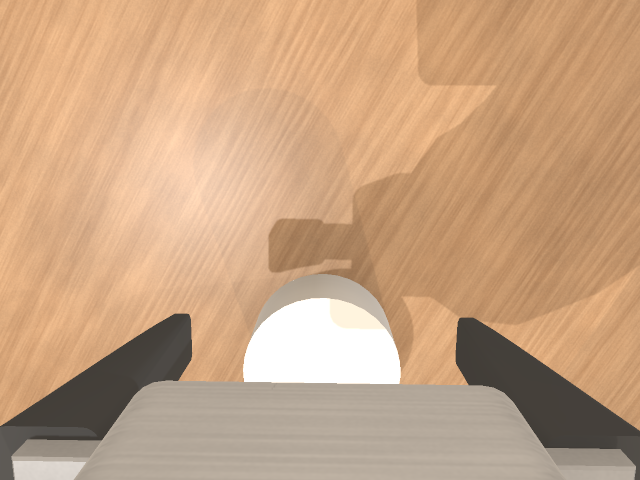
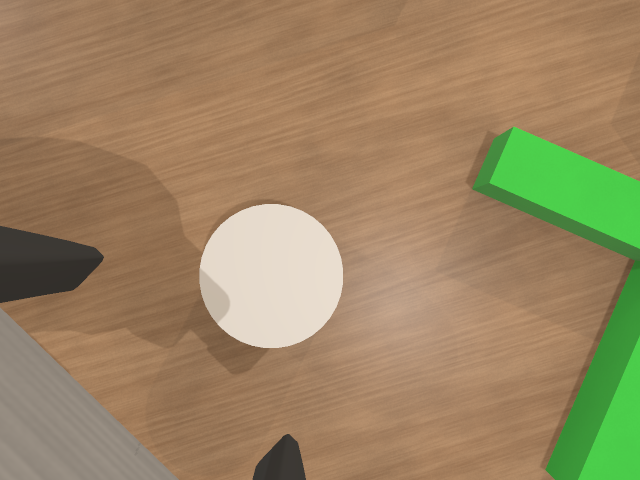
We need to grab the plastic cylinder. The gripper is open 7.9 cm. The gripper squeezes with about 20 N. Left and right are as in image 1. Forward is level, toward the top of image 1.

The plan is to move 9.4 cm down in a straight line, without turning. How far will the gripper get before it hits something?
About 8.1 cm
